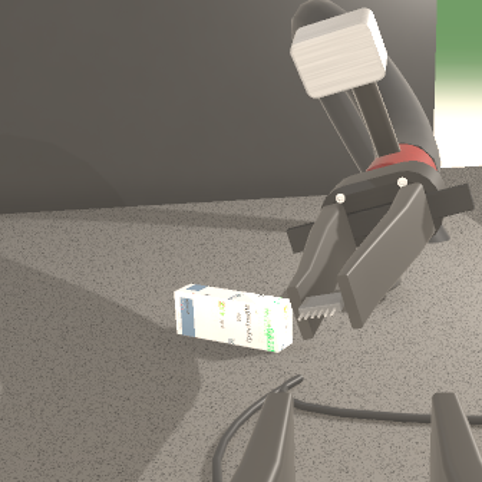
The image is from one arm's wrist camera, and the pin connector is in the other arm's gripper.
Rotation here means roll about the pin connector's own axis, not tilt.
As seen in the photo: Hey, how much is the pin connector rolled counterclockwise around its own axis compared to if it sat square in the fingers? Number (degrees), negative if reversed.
-4
